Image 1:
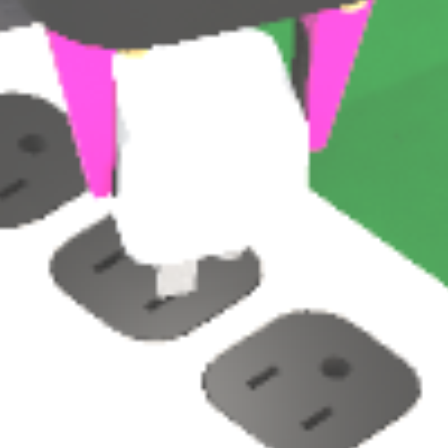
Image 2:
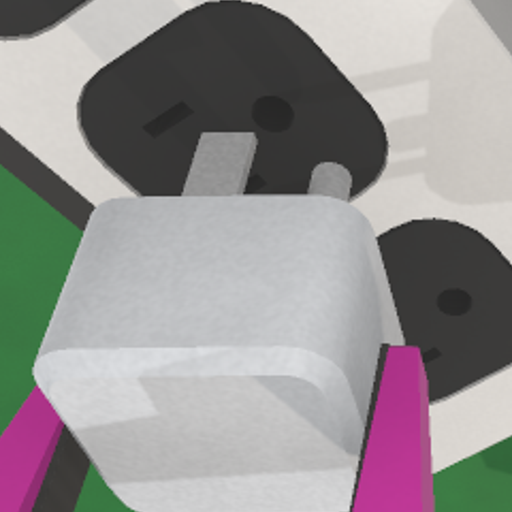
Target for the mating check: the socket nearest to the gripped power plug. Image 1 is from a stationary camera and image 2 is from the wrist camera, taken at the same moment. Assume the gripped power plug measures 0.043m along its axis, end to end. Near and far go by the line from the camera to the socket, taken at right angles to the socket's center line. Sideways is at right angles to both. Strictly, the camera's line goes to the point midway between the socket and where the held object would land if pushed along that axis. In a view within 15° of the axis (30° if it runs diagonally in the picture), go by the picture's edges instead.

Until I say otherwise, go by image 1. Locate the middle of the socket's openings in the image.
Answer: [156, 267]
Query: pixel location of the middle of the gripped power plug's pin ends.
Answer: [195, 258]
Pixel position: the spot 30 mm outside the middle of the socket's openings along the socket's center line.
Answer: [170, 138]
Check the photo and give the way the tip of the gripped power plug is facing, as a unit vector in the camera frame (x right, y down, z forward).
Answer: [0.08, 0.56, 0.82]
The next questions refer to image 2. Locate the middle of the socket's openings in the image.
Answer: [237, 136]
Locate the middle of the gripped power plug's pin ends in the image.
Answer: [286, 174]
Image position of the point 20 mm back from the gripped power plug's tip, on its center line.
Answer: [256, 292]
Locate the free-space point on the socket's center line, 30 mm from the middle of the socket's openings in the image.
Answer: [200, 289]
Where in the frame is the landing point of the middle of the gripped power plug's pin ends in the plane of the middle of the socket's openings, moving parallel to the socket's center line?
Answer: [289, 155]
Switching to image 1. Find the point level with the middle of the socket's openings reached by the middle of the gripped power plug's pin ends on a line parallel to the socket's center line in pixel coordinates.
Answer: [193, 275]
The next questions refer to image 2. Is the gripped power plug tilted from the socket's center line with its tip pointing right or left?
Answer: Right
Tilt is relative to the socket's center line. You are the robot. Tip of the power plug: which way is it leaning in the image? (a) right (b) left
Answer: a
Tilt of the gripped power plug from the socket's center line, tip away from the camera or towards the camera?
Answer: Towards
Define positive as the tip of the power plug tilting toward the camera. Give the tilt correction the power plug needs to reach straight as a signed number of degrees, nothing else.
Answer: -9
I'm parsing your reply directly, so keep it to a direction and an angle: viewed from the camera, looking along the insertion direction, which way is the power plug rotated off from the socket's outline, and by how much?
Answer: clockwise 29°
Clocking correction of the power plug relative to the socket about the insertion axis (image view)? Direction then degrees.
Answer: CCW 29 deg
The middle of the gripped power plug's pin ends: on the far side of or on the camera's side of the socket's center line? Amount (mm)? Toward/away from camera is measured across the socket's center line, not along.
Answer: 0.7 mm to the far side
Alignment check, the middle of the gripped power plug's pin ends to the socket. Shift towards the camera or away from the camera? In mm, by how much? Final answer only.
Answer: 0.7 mm towards
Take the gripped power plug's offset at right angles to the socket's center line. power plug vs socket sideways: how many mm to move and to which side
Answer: 6.6 mm, left
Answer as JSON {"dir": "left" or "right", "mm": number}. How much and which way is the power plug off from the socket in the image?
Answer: {"dir": "right", "mm": 6.6}
